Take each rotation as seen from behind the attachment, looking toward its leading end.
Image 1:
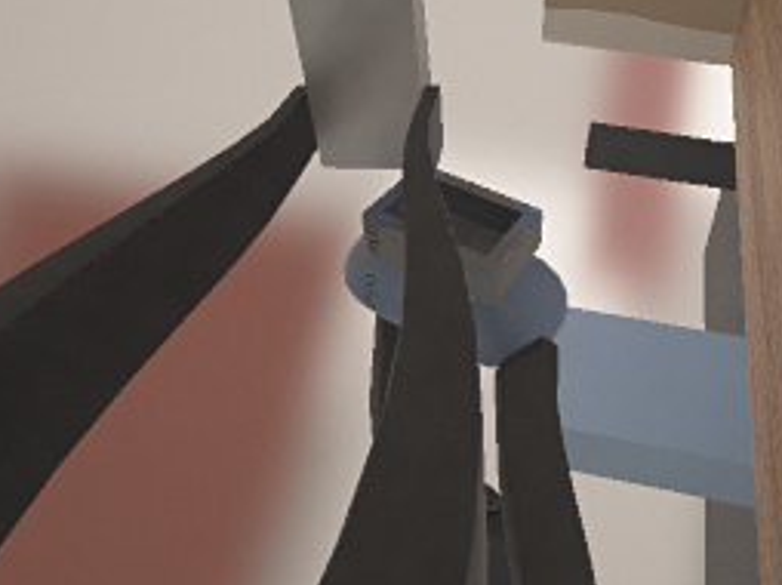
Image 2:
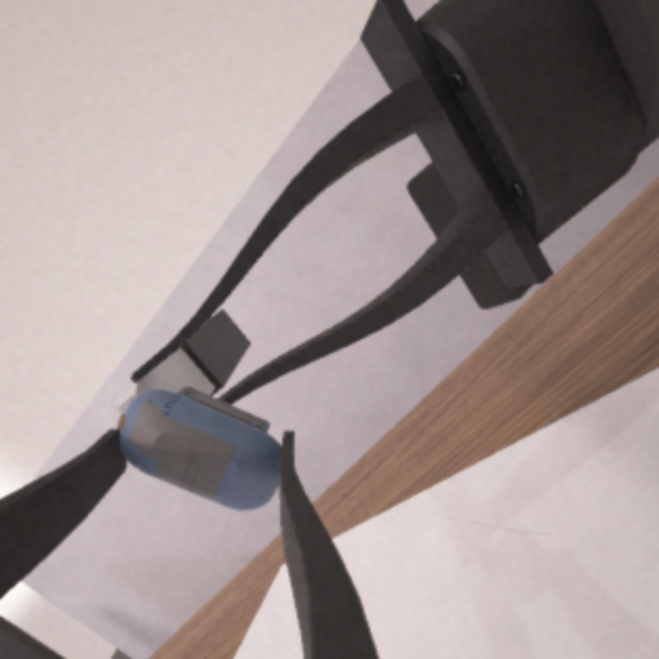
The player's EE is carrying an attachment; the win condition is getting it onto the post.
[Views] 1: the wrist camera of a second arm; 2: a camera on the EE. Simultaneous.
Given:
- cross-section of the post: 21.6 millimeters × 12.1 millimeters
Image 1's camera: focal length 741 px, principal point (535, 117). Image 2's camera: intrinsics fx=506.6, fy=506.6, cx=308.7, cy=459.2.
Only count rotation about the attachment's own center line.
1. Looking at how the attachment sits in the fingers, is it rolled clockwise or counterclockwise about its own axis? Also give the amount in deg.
clockwise, 24 degrees
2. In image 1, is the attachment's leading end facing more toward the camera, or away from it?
toward
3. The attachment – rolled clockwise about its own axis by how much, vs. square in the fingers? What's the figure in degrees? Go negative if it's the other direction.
24
